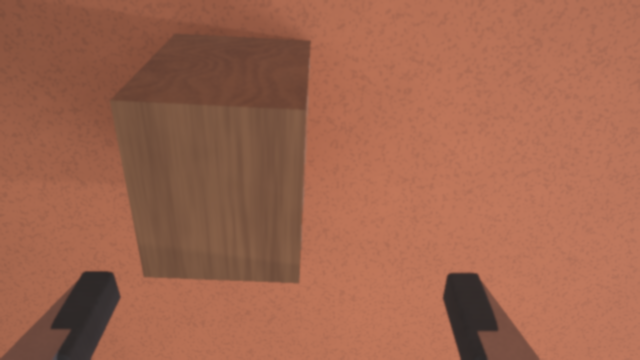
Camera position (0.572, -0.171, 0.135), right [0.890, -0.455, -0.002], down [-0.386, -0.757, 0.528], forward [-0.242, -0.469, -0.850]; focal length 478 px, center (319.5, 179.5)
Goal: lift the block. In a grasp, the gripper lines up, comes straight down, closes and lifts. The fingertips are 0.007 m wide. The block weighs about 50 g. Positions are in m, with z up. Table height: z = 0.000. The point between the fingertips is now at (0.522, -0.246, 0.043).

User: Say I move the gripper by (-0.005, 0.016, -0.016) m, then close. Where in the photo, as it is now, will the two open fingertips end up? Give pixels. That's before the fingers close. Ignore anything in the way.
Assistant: (86, 210) and (394, 211)

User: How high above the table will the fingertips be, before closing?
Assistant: 0.027 m

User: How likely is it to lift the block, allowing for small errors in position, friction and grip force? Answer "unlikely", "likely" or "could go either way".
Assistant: likely

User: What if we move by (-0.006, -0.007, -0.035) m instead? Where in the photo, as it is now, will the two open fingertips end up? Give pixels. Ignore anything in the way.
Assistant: (154, 228) and (410, 229)

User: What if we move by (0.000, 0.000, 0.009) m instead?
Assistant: (105, 309) and (451, 311)

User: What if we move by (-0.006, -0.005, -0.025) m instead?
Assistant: (142, 246) and (413, 247)
